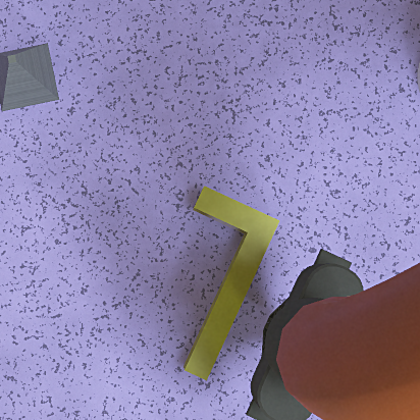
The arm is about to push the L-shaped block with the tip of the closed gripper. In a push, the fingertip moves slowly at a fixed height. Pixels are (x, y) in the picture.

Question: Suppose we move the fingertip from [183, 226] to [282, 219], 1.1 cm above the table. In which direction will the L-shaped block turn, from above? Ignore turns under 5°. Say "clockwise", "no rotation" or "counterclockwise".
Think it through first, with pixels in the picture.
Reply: In the picture, it goes mostly right.
The center of mass is at [229, 273].
The push's line passes above the center of mass.
Pushing right, above the center of mass, turns it clockwise.
Answer: clockwise
